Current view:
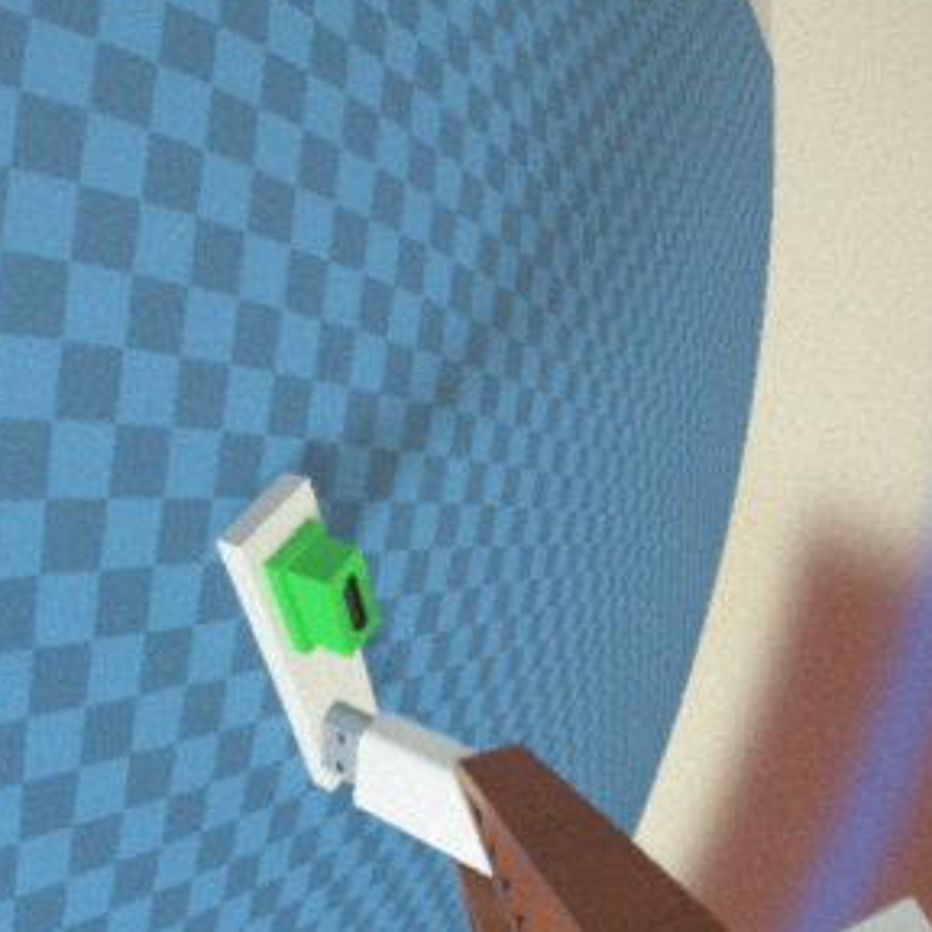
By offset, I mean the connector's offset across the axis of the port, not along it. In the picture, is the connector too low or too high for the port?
It's too low in the picture.
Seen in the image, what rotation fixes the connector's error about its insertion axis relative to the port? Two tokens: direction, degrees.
anticlockwise 20.6
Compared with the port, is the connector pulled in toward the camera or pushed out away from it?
Pulled in
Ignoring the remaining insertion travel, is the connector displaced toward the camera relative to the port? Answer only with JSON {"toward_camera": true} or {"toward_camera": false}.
{"toward_camera": true}
